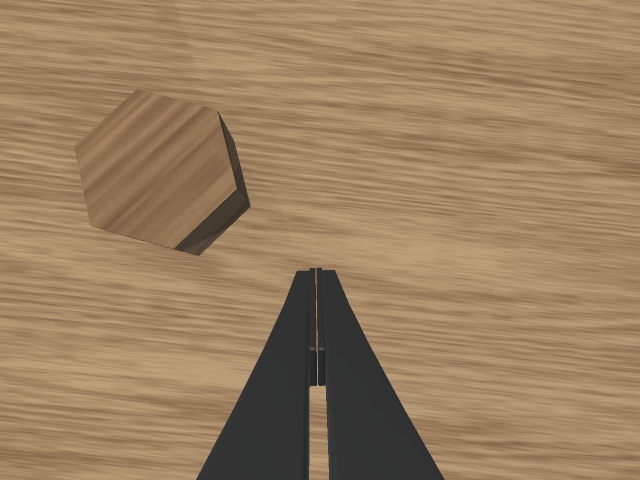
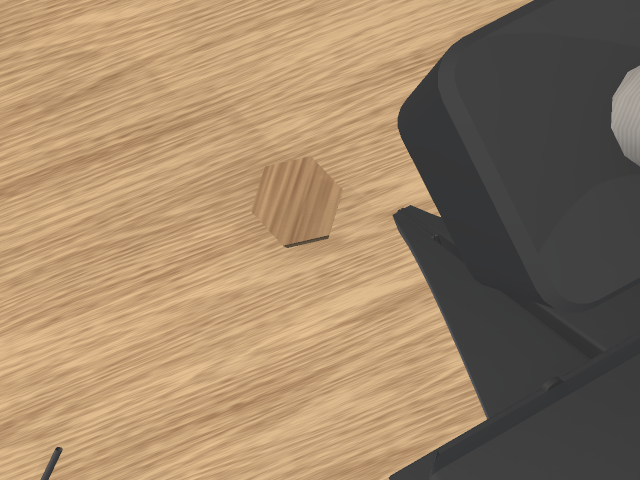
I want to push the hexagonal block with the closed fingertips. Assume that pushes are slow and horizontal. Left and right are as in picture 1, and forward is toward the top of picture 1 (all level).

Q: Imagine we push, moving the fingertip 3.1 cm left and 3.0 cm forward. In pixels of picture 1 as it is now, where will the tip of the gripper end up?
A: [203, 176]

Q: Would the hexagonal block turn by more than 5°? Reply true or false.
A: true

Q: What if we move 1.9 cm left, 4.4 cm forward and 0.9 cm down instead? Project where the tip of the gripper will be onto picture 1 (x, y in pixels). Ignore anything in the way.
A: [254, 138]
